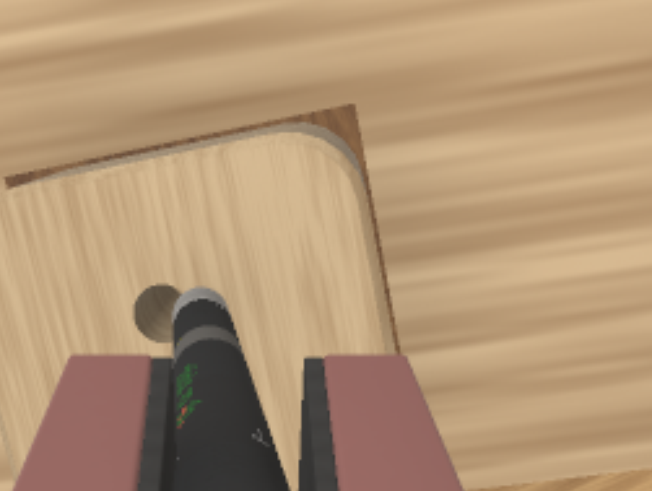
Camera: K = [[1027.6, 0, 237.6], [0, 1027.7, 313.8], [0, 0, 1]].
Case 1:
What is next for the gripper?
Tilt the held pen's back end 9.2° to the left and 3.8° toward the bottom of the picture, pivoting on its leading end. Move the held pen 0.6 cm to the left and 0.1 cm toward the bottom of the picture. Then push it straight in.
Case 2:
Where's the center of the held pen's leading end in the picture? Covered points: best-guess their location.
[200, 313]
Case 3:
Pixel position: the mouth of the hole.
[162, 314]
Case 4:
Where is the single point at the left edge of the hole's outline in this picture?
[133, 313]
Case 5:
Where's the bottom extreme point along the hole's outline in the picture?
[163, 343]
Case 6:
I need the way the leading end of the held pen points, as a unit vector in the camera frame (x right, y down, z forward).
[-0.06, -0.16, 0.99]
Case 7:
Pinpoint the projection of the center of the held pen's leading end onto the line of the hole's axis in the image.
[161, 316]
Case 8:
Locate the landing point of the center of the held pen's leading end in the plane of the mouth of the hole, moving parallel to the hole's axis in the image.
[202, 311]
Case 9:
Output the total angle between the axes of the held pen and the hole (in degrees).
9.9
